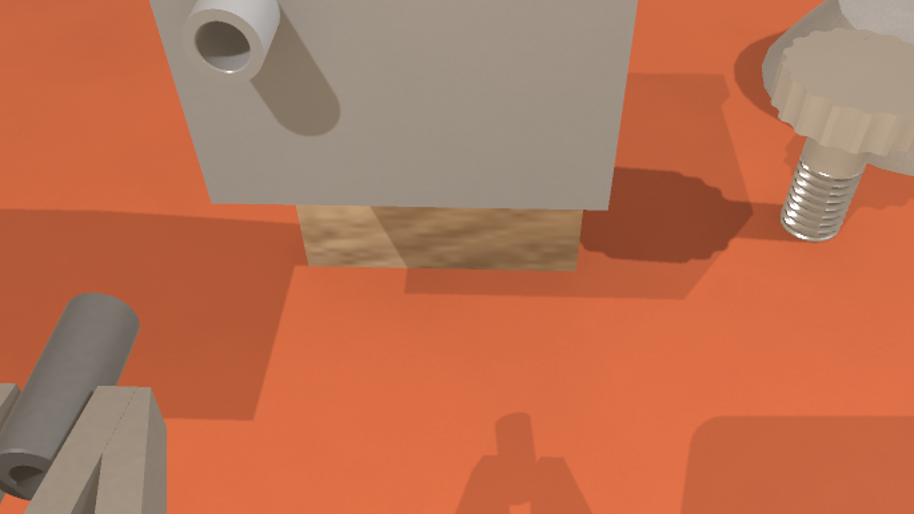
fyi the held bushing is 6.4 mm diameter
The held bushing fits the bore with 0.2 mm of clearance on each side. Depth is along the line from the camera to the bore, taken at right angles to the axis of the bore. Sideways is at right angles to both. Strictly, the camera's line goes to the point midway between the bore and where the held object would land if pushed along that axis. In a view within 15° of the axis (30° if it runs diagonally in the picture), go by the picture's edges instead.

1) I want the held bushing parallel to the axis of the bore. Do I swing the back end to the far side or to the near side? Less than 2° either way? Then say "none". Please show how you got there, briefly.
Tip at (102, 319)
10 mm back along its center line: (64, 403)
If it were straight, that would be at (60, 409)
The difference has a component of 6.9 px to the near side
At about 6.63 px/mm, that's 6.9 / 6.63 = 1.0 mm
Its back end leans asin(1.0 / 10) = 6° that way, so its tip points to the far side
So: Far side
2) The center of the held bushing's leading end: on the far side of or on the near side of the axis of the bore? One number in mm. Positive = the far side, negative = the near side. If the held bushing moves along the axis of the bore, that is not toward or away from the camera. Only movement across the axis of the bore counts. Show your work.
Tip at (102, 319), bore at (222, 47)
Gap along the axis ≈ 45.3 mm
Pushed straight in, it lands at (225, 58)
Its miss has a component of 8.2 px to the far side
Scale that way ≈ 6.56 px/mm
Offset = 8.2 / 6.56 = 1.2 mm
So: +1.2
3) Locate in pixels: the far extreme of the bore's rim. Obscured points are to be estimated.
(213, 67)
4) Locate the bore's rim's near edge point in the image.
(232, 26)
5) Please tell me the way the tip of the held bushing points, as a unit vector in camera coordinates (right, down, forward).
[-0.02, -0.67, 0.75]
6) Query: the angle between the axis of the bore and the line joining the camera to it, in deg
34
